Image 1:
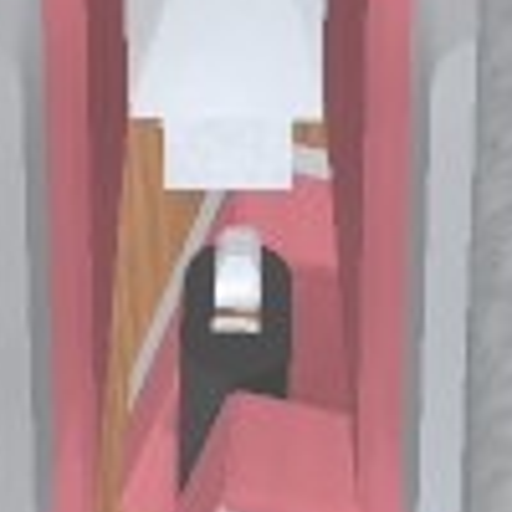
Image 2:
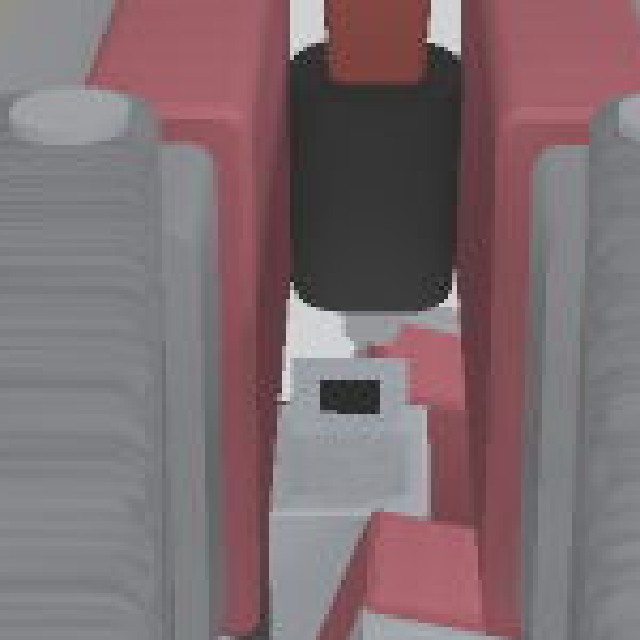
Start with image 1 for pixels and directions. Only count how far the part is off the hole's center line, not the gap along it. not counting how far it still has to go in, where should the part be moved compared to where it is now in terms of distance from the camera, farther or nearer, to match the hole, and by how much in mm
farther, 1.4 mm
